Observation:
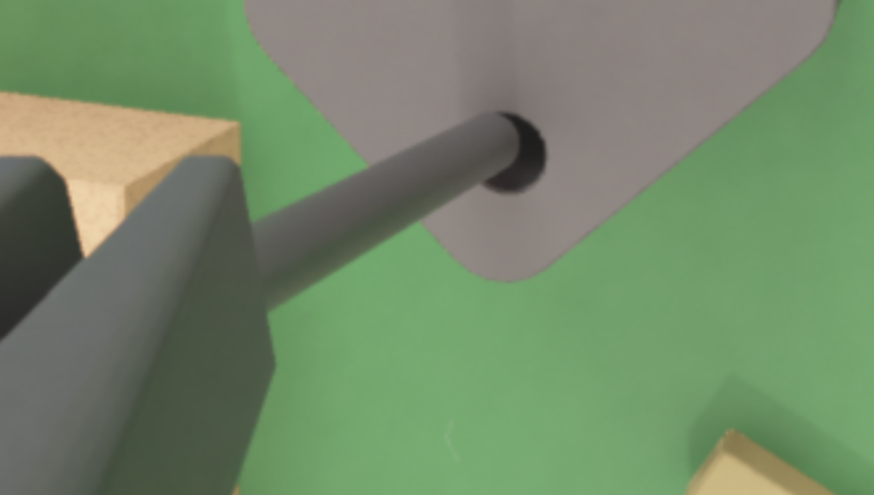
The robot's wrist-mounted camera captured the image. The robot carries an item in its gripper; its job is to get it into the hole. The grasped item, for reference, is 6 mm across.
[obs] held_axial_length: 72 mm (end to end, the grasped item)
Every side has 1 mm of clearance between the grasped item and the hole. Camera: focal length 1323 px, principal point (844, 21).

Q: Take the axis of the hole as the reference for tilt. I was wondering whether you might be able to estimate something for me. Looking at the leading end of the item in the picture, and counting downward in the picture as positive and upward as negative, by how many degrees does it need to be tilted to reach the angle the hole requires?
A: -6°

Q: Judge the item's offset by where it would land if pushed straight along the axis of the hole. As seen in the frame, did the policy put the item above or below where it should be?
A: Above

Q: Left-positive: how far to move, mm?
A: -1.4 mm

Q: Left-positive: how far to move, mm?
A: -1.4 mm

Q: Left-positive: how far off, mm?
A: 1.4 mm
